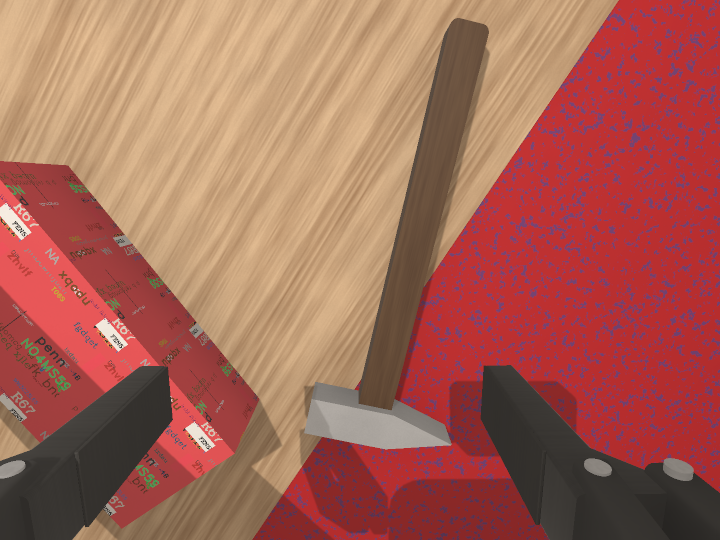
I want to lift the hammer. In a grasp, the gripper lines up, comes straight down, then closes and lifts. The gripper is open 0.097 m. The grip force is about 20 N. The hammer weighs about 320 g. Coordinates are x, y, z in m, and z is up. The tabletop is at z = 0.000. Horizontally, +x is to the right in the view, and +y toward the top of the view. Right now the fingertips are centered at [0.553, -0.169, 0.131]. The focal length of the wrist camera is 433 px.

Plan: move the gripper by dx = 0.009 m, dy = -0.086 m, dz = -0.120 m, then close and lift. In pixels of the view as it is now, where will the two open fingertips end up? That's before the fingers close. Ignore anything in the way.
[278, 430] and [434, 429]

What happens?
A finger hits the hammer on the way in.

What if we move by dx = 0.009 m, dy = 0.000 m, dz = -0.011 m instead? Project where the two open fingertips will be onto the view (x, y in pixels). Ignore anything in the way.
[211, 377] and [499, 376]

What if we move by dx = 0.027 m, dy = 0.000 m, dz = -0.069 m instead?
[291, 323] and [497, 322]

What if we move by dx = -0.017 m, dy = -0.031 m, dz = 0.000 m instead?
[126, 481] and [424, 479]

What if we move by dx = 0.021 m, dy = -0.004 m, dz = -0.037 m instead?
[265, 359] and [509, 358]

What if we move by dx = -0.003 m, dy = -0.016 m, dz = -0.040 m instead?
[208, 383] and [444, 382]

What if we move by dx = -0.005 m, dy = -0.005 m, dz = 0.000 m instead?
[155, 409] and [464, 408]

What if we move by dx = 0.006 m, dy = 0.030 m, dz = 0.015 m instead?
[160, 316] and [528, 315]

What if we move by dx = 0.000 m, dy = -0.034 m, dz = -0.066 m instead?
[235, 393] and [439, 392]
